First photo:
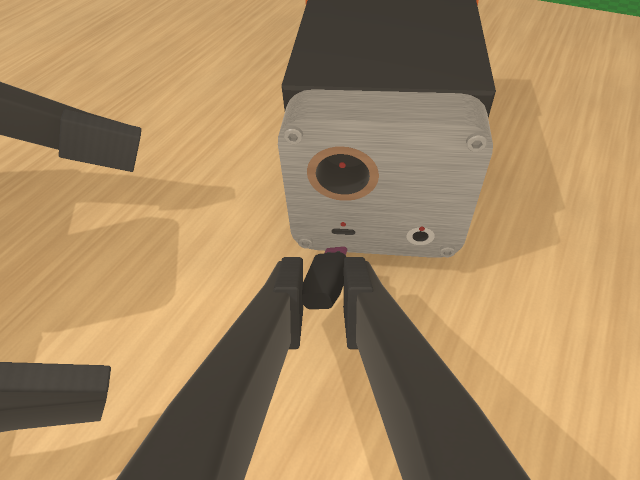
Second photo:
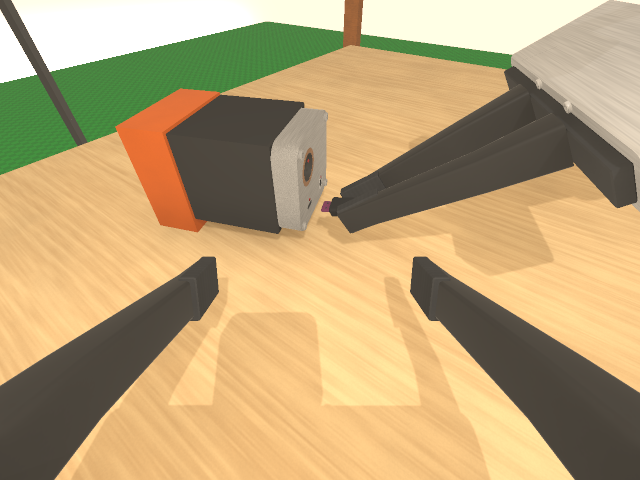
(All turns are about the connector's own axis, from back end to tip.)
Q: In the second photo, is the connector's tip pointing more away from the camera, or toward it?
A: Away
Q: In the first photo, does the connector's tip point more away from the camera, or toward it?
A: Away
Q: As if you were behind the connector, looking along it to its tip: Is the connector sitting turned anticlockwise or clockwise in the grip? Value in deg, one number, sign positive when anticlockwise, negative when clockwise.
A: +17
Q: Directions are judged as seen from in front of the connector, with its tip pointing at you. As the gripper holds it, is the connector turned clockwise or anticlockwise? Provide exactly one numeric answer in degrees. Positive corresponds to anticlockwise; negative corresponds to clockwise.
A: -17
